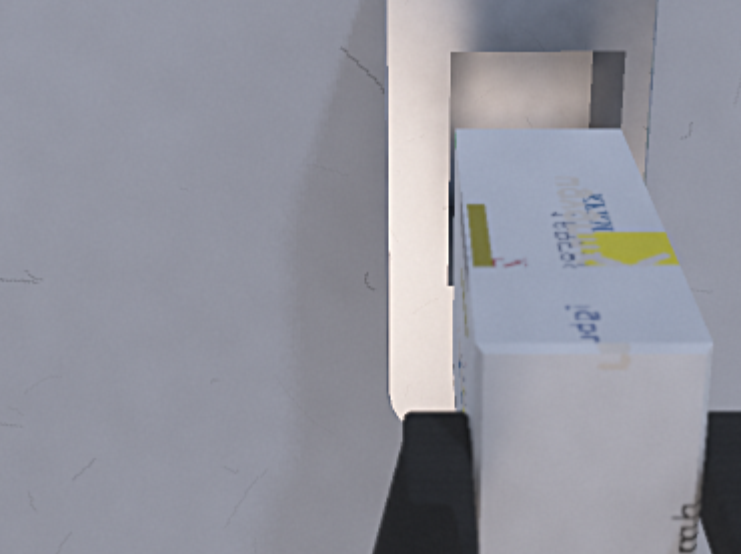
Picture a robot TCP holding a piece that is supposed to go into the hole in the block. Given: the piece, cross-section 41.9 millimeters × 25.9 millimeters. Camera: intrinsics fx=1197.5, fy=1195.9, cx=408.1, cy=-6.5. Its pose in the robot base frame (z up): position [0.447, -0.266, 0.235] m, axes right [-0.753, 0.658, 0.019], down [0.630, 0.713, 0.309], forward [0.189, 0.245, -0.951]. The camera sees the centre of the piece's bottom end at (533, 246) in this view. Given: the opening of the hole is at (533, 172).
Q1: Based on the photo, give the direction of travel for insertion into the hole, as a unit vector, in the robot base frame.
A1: [0.00, 0.00, -1.00]
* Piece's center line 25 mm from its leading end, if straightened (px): (554, 336)
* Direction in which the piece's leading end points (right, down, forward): [0.00, -0.28, 0.96]
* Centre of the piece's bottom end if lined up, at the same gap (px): (551, 237)
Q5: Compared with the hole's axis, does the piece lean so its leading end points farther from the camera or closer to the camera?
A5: Farther
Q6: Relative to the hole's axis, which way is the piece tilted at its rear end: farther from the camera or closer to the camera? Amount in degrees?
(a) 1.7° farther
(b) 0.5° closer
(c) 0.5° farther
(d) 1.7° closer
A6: d
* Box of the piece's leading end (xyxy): [457, 132, 614, 354]
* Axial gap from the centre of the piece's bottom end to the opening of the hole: 2.32 cm
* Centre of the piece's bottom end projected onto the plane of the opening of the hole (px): (518, 181)
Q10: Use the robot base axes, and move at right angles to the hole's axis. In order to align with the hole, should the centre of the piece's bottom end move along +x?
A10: No
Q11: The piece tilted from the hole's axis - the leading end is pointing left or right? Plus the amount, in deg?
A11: 0.7° right
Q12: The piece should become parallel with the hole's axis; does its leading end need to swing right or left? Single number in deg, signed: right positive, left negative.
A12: -0.7
